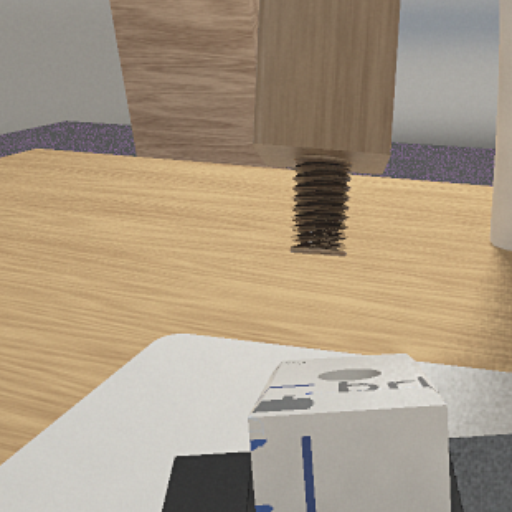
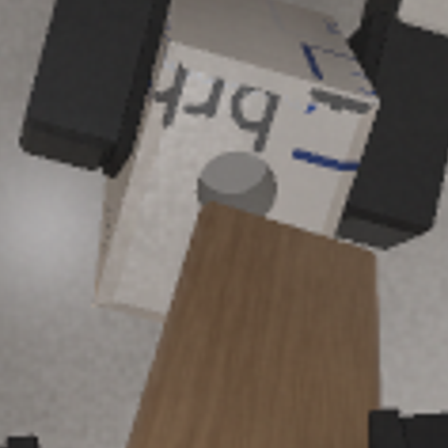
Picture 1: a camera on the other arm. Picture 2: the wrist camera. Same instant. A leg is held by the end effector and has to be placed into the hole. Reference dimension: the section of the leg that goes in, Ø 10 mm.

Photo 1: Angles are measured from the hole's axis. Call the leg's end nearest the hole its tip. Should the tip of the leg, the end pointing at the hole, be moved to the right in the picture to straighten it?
Yes
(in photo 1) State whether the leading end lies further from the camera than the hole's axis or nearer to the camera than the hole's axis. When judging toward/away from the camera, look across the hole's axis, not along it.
Further
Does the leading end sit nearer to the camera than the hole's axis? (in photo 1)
No
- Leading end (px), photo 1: (318, 254)
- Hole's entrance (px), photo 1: (349, 374)
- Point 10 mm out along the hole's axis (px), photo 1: (346, 316)
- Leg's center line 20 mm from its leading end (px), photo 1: (325, 131)
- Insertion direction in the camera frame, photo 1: [0.05, 0.98, 0.17]
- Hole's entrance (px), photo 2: (236, 189)
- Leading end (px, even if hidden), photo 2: (272, 262)
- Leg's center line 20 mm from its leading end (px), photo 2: (262, 323)
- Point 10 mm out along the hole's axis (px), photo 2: (240, 213)
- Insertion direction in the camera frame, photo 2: [-0.07, -0.34, 0.94]
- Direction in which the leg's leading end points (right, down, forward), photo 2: [0.06, -0.33, 0.94]
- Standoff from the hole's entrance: 20.5 mm
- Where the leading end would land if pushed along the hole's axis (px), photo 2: (261, 210)
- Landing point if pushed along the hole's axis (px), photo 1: (326, 374)
